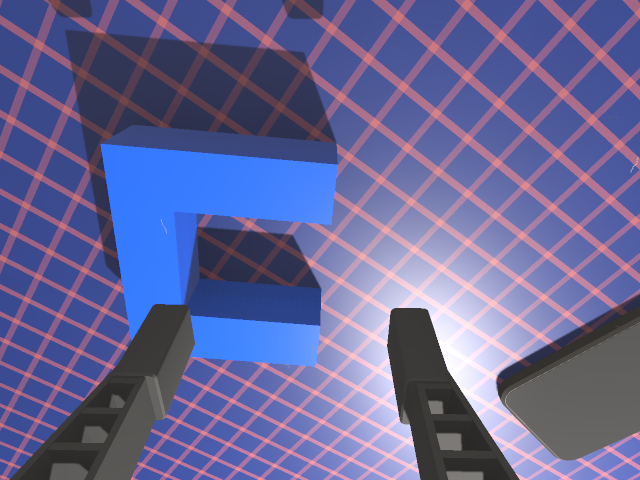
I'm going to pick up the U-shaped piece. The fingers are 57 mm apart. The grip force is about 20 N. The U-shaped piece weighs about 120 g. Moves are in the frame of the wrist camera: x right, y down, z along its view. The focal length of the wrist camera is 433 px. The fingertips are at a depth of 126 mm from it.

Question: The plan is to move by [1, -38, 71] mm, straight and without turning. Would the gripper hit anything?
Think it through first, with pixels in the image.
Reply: Path of the gripper's tip: [290, 326] to [304, 212]
Height above the table: 70 mm to -10 mm
After 70 mm, a finger hits the table at [392, 208].
Answer: Yes.
